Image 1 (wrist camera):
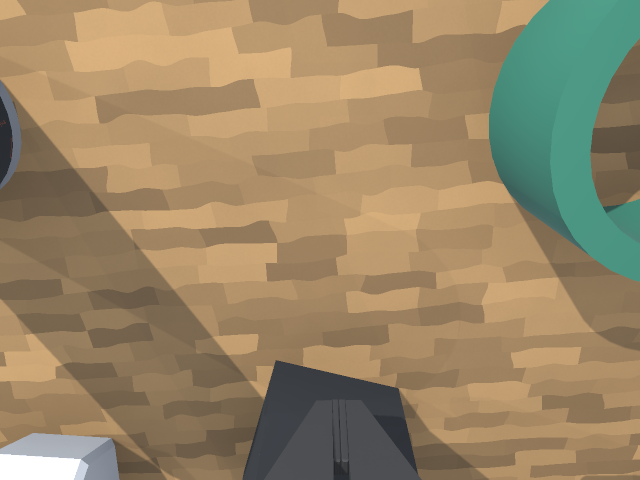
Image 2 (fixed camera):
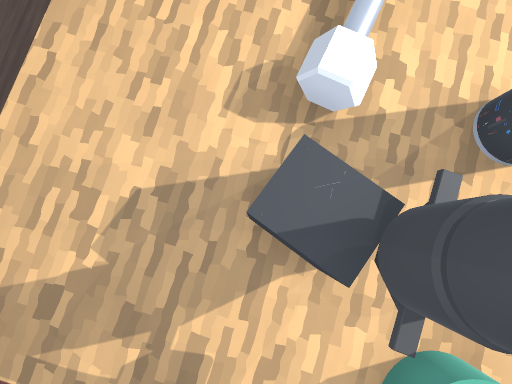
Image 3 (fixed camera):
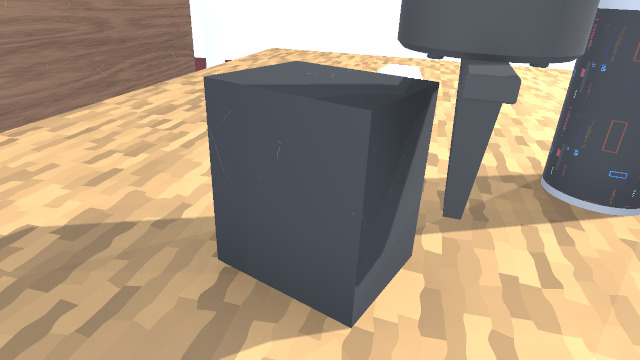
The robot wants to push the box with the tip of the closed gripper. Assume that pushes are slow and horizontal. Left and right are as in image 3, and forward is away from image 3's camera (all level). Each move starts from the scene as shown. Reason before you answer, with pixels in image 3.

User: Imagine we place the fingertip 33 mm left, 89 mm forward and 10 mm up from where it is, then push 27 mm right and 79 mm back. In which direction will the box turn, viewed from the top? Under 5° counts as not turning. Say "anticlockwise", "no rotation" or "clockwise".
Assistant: Center of mass: (320, 177)
Path: (352, 118) to (432, 176)
Looking along the push, its line passes 37 mm left of the center of mass.
Pushing on the left turns it clockwise.
Answer: clockwise

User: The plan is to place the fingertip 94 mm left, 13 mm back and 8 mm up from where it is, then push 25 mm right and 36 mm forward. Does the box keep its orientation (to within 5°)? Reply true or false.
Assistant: Center of mass: (320, 177)
Path: (199, 200) to (278, 163)
Looking along the push, its line passes 13 mm left of the center of mass.
Pushing on the left turns it clockwise.
Answer: false

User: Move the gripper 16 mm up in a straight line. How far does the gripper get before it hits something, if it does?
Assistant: Path of the gripper's tip: (451, 210) to (458, 173)
Height above the table: 44 mm to 59 mm
Nothing is in the way.
Answer: All the way
